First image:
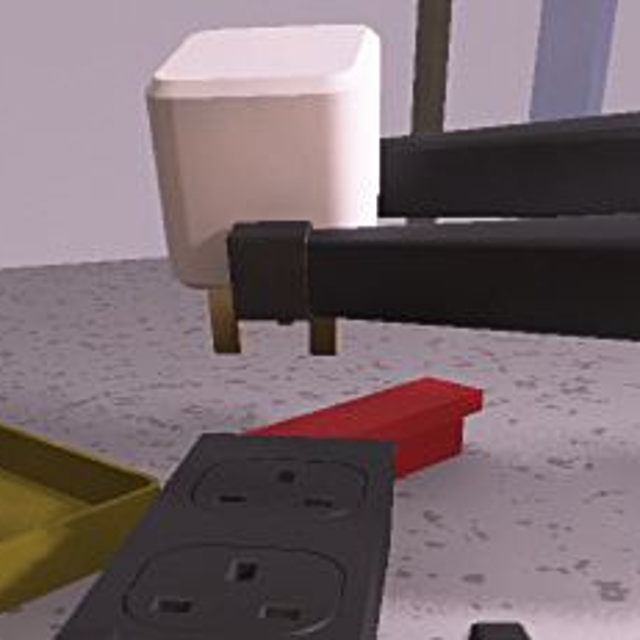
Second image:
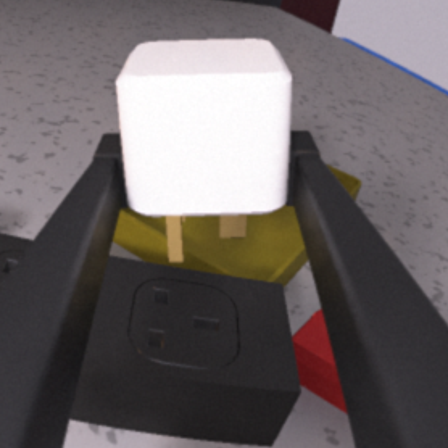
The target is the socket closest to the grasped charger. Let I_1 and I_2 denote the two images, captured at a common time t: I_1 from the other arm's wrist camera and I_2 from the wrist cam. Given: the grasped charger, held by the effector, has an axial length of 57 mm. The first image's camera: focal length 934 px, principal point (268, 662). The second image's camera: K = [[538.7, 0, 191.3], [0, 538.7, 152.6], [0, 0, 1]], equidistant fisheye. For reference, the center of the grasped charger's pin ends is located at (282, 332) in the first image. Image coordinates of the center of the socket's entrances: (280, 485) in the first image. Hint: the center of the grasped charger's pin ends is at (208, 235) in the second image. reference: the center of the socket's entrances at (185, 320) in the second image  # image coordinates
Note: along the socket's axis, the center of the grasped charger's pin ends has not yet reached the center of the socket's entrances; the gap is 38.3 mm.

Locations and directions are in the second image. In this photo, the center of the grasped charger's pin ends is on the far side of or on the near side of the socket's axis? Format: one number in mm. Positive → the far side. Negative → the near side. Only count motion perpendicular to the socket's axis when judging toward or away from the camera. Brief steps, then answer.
The second image: lower end at (208, 235), socket at (185, 320)
The first image: lower end at (282, 332), socket at (280, 485)
Let g be the gap along the axis, d the offset away from the second image's camera, and s the offset to the right in the second image
s ≈ 0.3 mm
In the second image it looks 27.4 mm out along the axis: 0.73 g + 0.68 d = 27.4
In the first image it looks 1.1 mm across the axis (right is positive): -0.95 d + 0.31 s = 1.1
Solving: g = 38.5 mm, d = -1.1 mm
Answer: -1.1
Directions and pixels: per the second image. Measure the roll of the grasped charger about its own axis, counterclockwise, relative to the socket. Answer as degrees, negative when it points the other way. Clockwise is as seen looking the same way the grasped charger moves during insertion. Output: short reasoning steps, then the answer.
Across its lower end, its midline runs from (171, 236) to (245, 234)
Matched to the socket, that would run from (171, 236) to (245, 234)
So it's rolled about 0°
Answer: 0
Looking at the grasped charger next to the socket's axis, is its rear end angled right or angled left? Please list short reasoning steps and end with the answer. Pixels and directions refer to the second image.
Lower end at (208, 235)
50 mm back along its center line: (204, 80)
If it were straight, that would be at (246, 84)
The difference has a component of 41.8 px left
At about 3.69 px/mm, that's 41.8 / 3.69 = 11.3 mm
Its rear end leans asin(11.3 / 50) = 13° that way, so its lower end points right
Answer: left
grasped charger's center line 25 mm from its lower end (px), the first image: (276, 222)
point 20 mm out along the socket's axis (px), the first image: (279, 409)
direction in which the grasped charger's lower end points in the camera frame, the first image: [0.07, 0.70, 0.71]
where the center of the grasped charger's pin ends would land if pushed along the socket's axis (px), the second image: (185, 322)
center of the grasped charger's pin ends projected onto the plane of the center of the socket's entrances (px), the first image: (284, 485)
